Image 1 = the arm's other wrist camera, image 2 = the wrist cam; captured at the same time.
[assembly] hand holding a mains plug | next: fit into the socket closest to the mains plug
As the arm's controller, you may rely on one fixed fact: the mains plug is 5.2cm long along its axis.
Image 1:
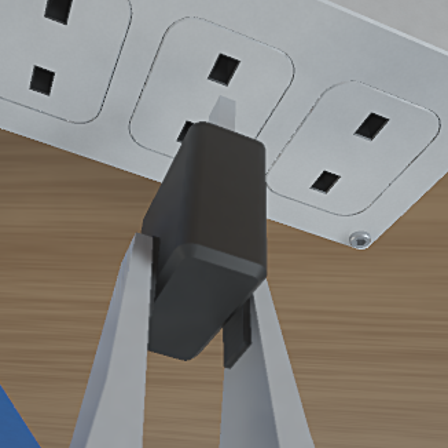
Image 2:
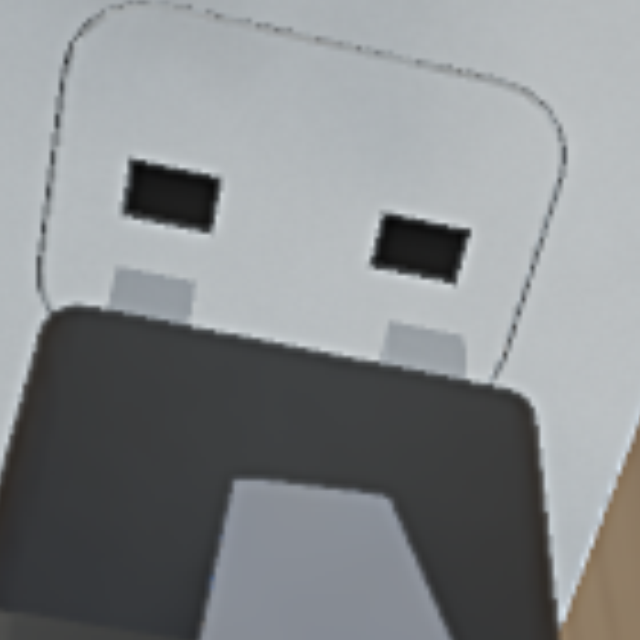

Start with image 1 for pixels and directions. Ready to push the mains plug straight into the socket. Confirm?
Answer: Yes. It's lined up and straight, so push it straight in.
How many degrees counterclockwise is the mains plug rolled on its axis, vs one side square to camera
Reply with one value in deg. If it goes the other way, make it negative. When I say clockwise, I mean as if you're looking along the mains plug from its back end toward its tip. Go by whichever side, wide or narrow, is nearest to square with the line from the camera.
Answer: -19
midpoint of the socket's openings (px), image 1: x=206, y=103
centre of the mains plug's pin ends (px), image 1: x=203, y=141
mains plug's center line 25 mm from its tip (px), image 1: x=196, y=214
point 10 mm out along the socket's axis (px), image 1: x=204, y=127
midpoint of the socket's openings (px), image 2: x=297, y=223
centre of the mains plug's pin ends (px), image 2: x=289, y=318
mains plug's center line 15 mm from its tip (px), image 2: x=280, y=425
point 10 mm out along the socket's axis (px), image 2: x=292, y=282
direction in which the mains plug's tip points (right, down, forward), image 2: [-0.04, -0.63, 0.78]
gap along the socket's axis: 15.3 mm
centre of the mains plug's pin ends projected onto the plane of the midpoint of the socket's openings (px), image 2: x=296, y=225
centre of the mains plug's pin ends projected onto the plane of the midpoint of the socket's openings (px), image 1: x=207, y=104
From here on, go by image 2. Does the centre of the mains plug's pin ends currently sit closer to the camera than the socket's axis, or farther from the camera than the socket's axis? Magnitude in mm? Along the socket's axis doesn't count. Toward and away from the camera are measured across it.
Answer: 0.2 mm farther
